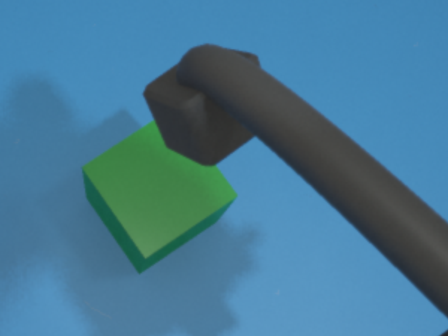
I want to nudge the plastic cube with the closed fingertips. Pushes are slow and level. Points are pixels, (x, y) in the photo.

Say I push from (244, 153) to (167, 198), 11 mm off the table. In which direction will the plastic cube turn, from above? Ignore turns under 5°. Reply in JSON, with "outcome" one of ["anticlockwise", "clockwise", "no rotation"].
{"outcome": "no rotation"}
